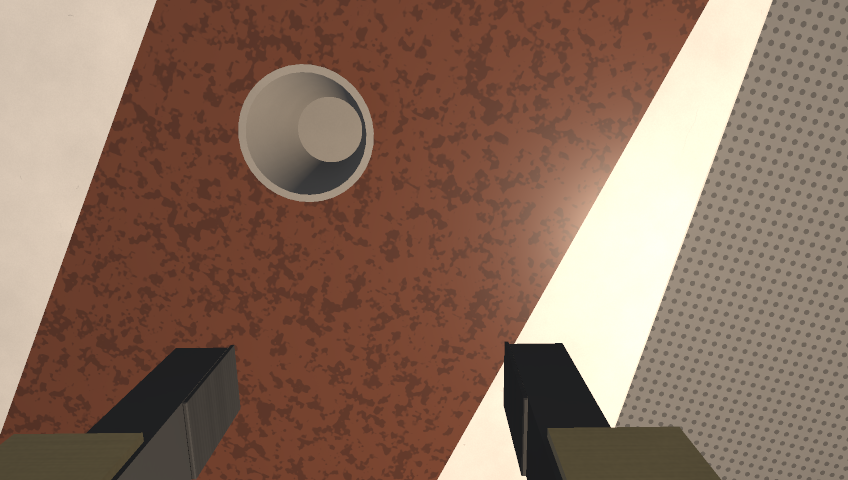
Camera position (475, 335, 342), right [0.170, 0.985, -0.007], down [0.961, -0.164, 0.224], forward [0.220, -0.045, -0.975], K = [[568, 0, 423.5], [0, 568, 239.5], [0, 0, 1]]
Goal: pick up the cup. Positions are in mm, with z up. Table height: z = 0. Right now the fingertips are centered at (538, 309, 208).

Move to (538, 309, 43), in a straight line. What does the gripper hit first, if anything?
Nothing

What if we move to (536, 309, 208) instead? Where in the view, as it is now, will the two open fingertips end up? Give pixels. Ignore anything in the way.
(236, 371) and (502, 368)

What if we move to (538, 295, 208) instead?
(182, 385) and (447, 382)
